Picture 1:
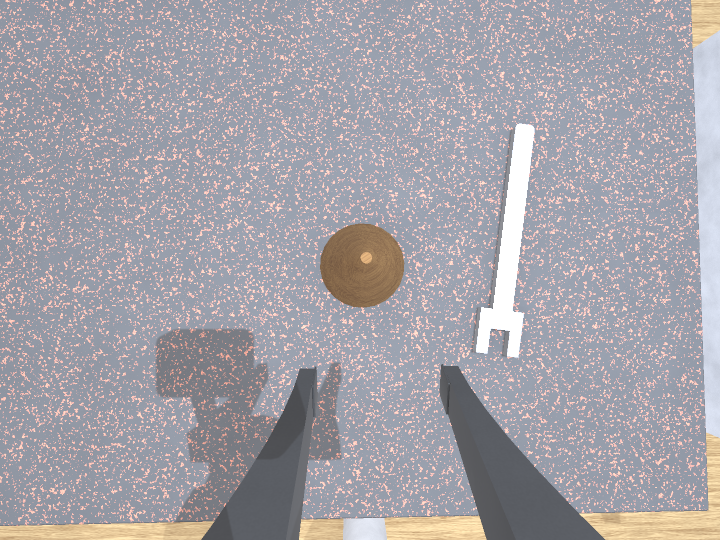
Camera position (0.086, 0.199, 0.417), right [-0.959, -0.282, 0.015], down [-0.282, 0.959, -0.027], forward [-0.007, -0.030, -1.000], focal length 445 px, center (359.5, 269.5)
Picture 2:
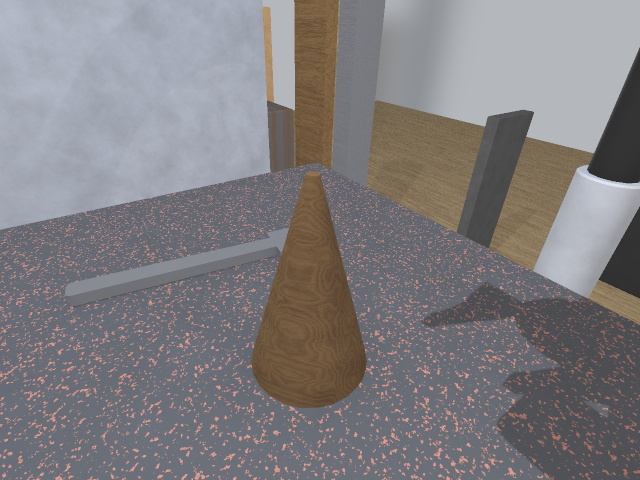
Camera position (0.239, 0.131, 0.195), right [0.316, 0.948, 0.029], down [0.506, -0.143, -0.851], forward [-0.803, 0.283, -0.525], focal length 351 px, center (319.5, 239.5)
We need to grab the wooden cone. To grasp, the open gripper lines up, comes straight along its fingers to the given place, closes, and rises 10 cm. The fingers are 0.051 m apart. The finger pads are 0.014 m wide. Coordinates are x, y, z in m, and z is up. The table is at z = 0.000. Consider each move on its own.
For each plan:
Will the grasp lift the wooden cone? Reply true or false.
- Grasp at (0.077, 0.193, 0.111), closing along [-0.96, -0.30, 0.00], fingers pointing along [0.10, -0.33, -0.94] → false
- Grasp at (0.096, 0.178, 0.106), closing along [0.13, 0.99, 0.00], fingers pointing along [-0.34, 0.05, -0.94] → false
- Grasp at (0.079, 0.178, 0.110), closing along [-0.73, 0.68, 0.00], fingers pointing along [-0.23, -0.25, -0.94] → true
